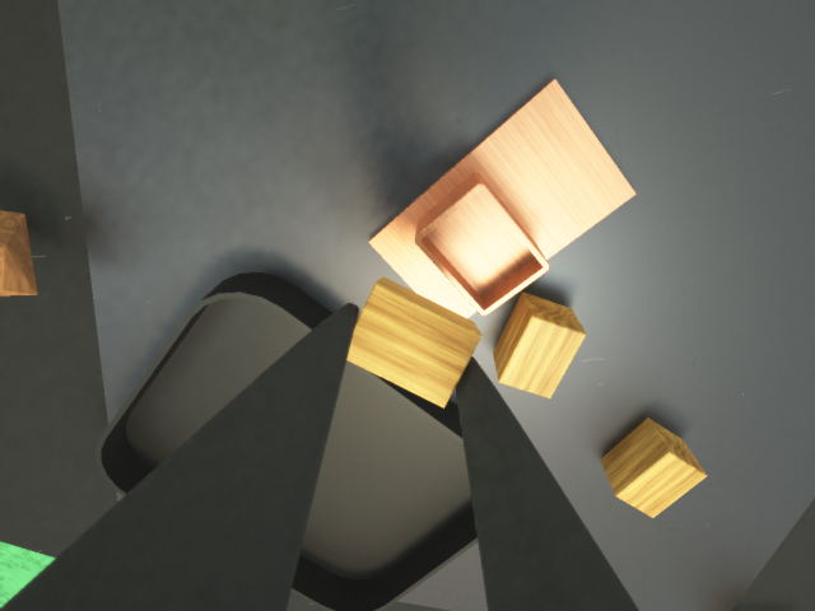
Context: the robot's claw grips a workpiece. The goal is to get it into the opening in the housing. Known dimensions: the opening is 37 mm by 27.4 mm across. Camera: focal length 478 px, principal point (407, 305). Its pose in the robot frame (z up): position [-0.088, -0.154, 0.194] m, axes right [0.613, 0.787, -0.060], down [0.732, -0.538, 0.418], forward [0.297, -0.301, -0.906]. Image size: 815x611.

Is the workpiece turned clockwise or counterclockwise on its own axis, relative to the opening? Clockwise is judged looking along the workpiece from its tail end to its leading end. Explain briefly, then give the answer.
Across its leading end, its midline runs from (369, 308) to (456, 352)
Matched to the opening, that would run from (380, 294) to (444, 366)
So it's rolled about 23° counterclockwise
Answer: Counterclockwise
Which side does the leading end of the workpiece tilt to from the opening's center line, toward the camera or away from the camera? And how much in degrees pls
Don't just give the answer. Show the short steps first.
Leading end at (412, 330)
20 mm back along its center line: (410, 342)
If it were straight, that would be at (409, 362)
The difference has a component of 18.3 px toward the camera
At about 3.02 px/mm, that's 18.3 / 3.02 = 6.1 mm
Its tail end leans asin(6.1 / 20) = 18° that way, so its leading end points away from the camera
Answer: Away, 18 degrees
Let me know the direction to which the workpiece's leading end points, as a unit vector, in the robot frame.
[0.23, -0.20, -0.95]
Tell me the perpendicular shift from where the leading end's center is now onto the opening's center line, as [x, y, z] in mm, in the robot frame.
[0.8, 29.6, 0.0]
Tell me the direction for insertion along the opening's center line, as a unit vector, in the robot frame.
[0.00, 0.00, -1.00]
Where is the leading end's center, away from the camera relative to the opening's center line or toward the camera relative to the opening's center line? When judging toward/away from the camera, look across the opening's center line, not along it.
Away
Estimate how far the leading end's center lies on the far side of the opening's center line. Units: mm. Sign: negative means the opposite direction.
+15.6
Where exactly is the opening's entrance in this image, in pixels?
(482, 254)
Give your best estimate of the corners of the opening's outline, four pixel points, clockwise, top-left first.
(420, 240), (480, 190), (543, 267), (484, 311)
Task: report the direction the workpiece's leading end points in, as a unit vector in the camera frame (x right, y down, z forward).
[0.04, -0.12, 0.99]
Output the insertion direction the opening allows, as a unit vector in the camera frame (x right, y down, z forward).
[0.06, -0.42, 0.91]
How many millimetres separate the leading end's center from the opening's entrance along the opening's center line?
27.6 mm
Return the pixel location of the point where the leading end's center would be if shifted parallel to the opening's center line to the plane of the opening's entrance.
(416, 296)
